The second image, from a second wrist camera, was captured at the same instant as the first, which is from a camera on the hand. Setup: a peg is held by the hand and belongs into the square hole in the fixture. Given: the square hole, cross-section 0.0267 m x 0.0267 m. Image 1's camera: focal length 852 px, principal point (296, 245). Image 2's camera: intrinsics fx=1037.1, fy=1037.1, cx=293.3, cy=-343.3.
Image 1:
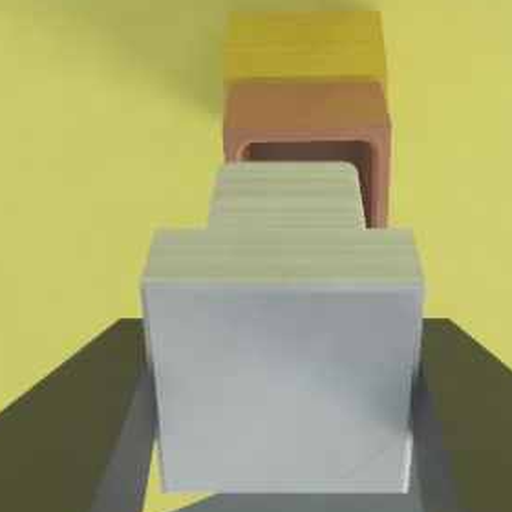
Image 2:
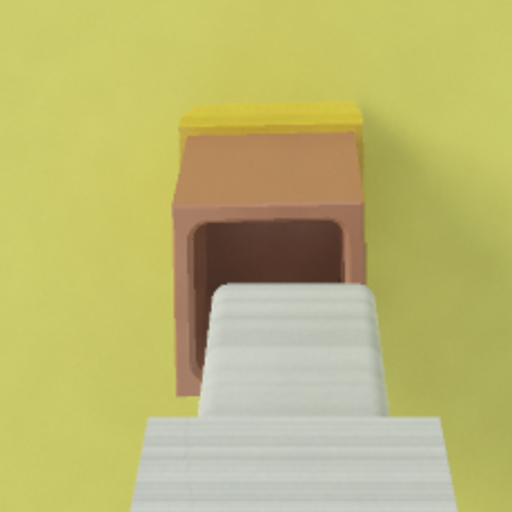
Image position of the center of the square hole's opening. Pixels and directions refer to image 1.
(308, 203)
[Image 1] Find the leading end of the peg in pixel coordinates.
(287, 222)
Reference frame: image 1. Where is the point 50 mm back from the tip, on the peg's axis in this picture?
(283, 384)
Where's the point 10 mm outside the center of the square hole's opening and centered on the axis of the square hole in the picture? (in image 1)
(308, 225)
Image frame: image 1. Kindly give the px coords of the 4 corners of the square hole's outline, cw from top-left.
(240, 144), (373, 141), (371, 257), (247, 259)
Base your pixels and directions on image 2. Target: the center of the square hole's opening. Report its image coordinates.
(269, 300)
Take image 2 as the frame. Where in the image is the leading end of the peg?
(293, 361)
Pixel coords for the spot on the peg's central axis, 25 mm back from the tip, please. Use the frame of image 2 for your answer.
(293, 483)
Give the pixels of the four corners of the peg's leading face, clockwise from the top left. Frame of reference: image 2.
(219, 286), (368, 286), (368, 436), (219, 436)
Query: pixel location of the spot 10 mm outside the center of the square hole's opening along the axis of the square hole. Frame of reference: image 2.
(268, 337)
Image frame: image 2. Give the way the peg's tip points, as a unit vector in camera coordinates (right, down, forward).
[0.00, 0.00, 1.00]
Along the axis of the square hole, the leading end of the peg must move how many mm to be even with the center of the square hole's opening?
12.8 mm
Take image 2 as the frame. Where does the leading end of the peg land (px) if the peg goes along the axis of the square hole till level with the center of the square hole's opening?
(293, 311)
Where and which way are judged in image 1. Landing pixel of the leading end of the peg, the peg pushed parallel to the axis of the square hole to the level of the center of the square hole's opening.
(287, 194)
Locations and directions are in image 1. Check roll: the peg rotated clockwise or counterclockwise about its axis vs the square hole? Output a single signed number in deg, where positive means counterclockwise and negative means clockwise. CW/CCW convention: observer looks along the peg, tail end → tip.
-1
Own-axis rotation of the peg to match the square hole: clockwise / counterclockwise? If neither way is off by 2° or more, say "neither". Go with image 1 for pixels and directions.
neither
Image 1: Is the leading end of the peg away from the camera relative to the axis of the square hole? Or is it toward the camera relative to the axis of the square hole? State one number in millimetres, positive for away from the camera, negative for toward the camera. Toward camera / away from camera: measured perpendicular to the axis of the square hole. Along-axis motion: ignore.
-2.0
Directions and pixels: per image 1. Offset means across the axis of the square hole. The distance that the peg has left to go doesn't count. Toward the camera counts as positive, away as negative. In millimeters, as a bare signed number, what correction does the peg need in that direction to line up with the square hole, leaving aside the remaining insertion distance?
-2.0
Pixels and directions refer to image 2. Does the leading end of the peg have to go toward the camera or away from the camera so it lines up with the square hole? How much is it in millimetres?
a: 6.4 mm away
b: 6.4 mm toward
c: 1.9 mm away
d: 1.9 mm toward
d
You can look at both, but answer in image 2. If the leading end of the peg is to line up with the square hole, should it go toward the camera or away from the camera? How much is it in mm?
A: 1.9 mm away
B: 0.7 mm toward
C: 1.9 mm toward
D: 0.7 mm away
C
